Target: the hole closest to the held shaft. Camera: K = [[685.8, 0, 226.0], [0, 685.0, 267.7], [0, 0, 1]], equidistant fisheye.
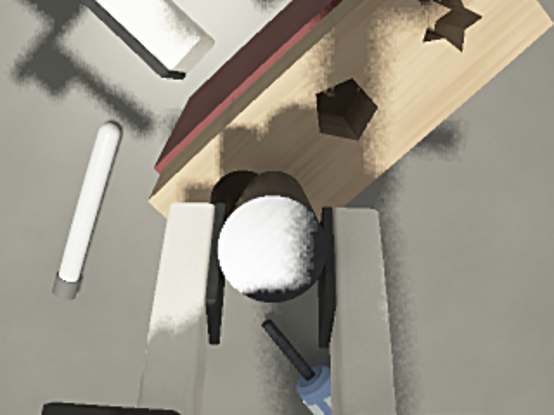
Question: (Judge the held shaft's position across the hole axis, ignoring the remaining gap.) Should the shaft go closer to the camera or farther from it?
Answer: Farther

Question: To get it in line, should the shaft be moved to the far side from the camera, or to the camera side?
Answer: To the far side from the camera, 0.9 mm.

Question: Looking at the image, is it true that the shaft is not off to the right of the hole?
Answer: No

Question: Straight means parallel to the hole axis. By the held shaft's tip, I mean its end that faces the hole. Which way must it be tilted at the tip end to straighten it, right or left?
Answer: left

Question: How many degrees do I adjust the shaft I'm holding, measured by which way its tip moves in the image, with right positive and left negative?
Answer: -1.6°

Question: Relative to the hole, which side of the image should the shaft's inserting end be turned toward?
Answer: Left

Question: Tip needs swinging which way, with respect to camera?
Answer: Toward the camera.

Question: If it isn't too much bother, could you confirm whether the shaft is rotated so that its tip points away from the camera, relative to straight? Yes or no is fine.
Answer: Yes
